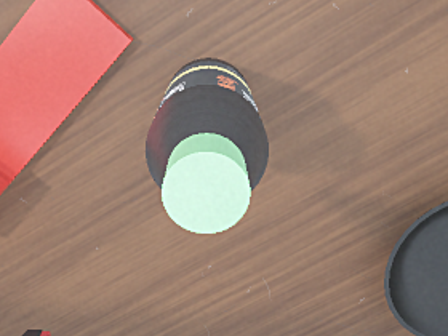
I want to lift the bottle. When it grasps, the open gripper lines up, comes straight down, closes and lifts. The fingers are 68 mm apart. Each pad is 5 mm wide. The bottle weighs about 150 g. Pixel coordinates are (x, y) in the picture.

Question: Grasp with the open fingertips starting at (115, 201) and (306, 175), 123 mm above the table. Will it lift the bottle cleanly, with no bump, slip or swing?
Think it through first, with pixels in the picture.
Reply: Way in: clear.
The fingers overlap it by 17 mm from their tips.
Width at the pads: 26 mm
Once gripped, the pads press on it about 15° from head-on.
Weight: about 150 g
Center of mass: (207, 127), 6 mm horizontally from the middle of where it's gripped
The pads can hold that.
Answer: Yes.
